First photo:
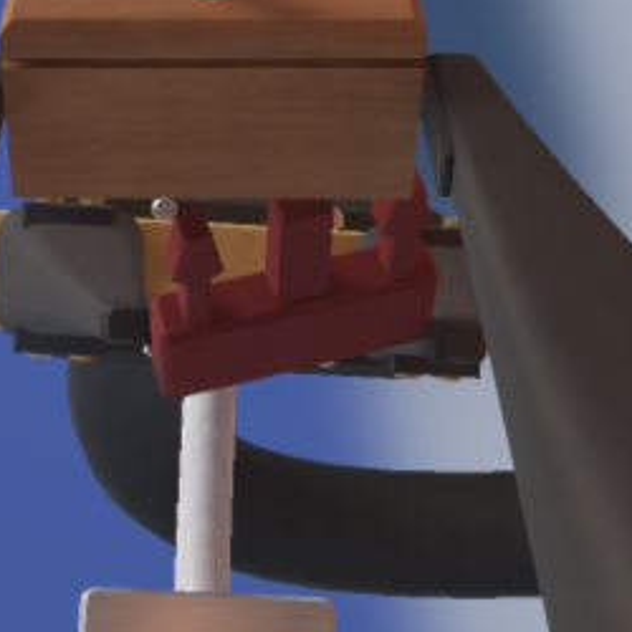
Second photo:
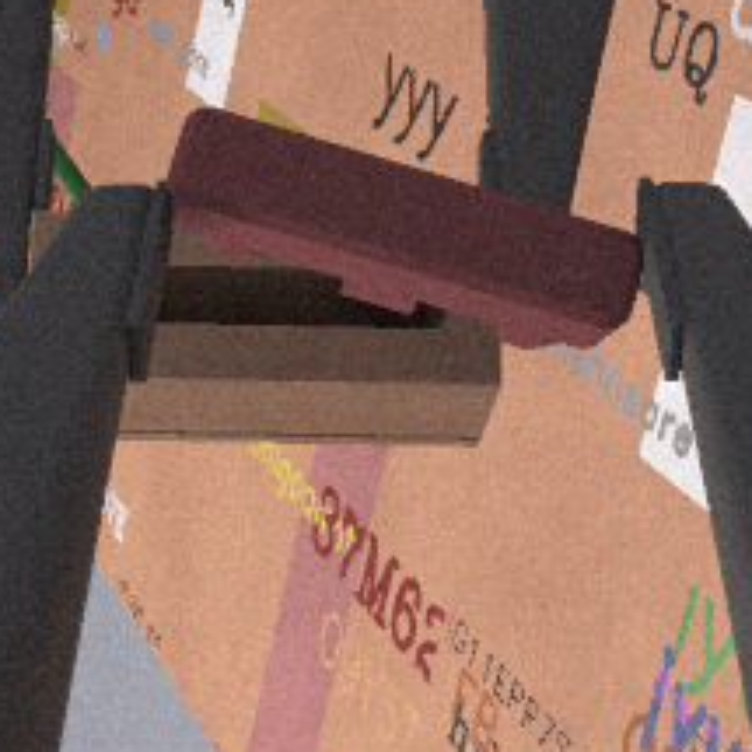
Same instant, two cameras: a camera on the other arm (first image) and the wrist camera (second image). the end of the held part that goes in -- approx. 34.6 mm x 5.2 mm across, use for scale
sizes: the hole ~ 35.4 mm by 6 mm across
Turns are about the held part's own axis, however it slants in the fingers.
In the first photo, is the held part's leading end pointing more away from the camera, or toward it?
toward

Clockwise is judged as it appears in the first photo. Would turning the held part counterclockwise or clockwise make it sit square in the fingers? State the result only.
clockwise

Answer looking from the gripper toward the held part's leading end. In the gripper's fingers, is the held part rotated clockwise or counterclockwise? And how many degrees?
16° clockwise
